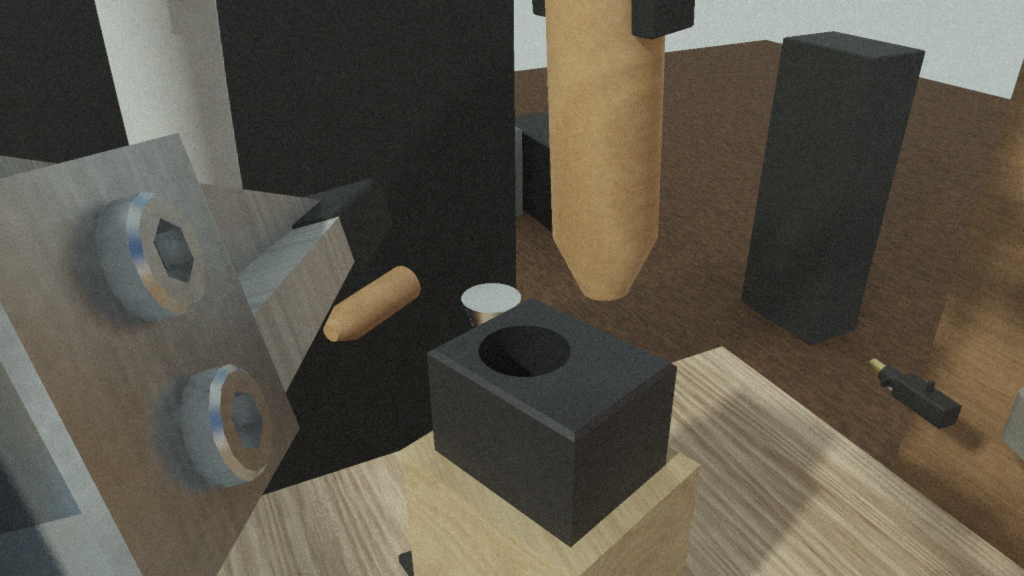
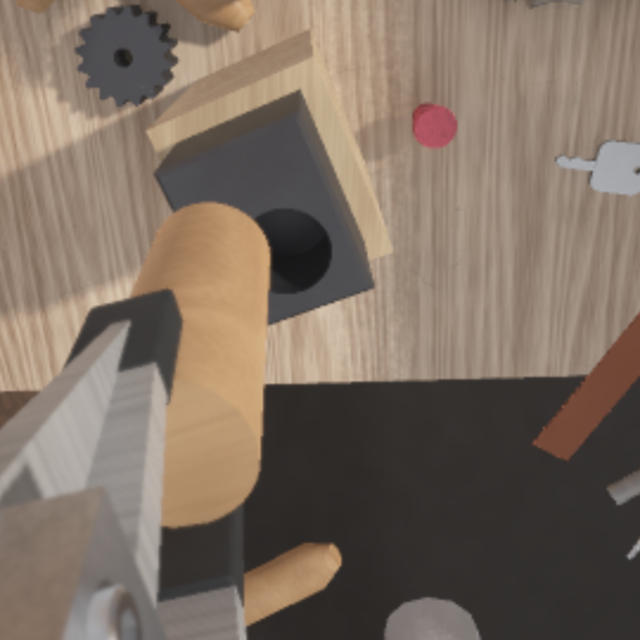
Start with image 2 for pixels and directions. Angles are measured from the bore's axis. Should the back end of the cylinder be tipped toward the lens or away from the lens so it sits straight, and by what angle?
Toward the lens, 3°
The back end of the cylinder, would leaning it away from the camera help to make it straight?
No
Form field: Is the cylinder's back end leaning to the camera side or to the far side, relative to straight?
The back end leans 3° to the far side.
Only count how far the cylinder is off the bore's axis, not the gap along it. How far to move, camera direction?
14.6 mm away from the camera.
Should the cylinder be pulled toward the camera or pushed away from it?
pushed
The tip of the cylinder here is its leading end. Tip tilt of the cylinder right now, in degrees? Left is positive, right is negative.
+2°
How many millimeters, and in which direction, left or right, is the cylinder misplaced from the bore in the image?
20.4 mm, left
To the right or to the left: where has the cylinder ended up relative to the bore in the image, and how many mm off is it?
To the left, 20.4 mm
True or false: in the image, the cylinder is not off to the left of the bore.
False
